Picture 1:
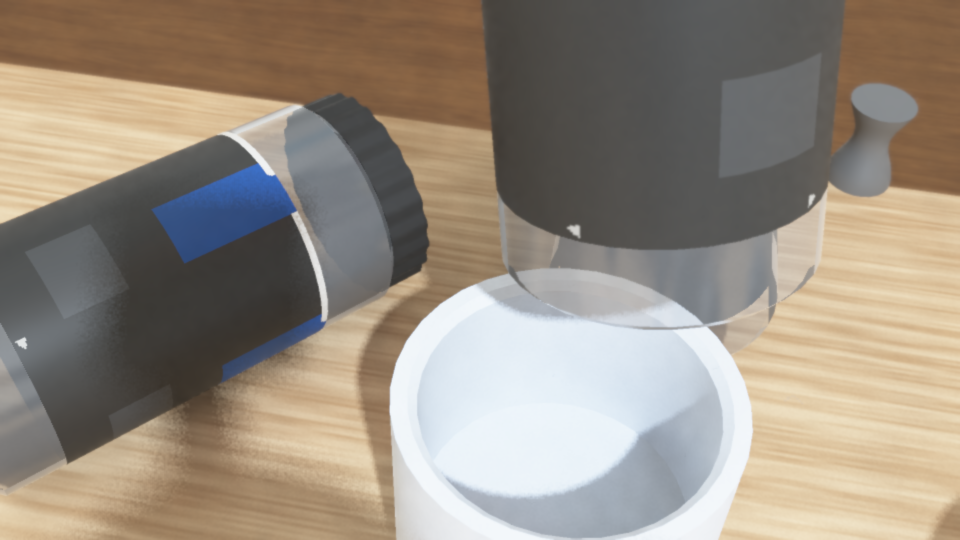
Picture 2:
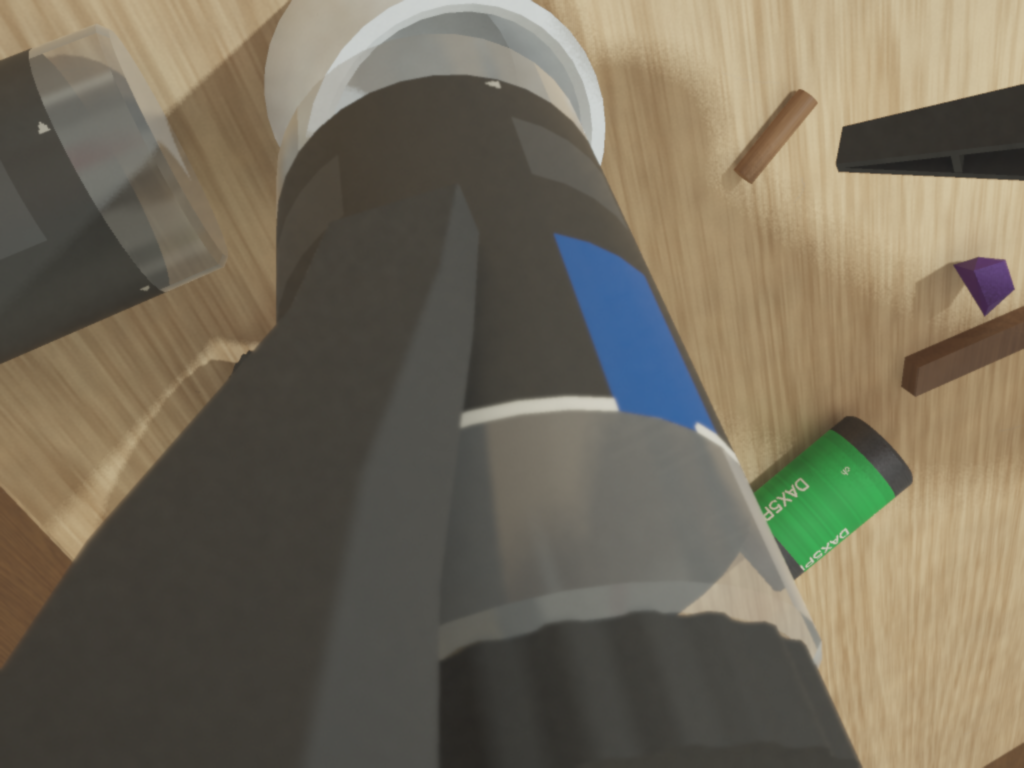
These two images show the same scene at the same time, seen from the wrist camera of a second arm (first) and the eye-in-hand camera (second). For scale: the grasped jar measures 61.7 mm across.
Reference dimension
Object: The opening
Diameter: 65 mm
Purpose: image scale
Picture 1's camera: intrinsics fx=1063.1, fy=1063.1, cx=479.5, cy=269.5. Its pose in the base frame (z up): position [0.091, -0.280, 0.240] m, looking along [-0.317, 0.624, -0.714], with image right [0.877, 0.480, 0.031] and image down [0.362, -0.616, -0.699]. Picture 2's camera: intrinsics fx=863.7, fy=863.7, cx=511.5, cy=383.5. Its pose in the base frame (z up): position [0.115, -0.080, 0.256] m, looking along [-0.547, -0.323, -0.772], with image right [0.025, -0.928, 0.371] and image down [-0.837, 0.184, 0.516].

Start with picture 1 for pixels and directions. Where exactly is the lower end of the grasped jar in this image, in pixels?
[657, 248]
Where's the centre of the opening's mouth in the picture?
[570, 396]
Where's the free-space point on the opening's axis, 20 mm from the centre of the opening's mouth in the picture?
[579, 334]
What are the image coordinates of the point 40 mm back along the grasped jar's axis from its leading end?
[658, 53]
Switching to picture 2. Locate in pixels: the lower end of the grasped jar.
[435, 179]
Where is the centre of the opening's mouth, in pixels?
[463, 156]
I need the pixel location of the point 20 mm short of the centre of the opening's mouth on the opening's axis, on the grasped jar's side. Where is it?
[493, 184]
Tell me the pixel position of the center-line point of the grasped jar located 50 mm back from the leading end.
[473, 350]
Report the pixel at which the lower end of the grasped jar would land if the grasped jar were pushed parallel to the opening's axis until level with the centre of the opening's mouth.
[392, 132]
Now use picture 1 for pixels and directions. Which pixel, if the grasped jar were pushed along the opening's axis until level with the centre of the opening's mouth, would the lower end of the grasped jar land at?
[635, 355]
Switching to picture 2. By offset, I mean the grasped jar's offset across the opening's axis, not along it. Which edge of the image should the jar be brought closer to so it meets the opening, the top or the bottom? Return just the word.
bottom
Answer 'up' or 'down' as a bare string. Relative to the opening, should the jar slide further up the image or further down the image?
down
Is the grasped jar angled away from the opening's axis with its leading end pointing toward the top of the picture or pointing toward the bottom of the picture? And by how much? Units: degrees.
Up, 13 deg
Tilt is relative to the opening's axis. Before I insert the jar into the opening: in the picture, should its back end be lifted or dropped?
Lifted
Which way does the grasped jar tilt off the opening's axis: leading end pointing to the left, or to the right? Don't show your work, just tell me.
Right
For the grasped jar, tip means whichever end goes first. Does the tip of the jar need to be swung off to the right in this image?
No.
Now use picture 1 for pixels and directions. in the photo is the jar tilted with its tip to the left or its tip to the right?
right
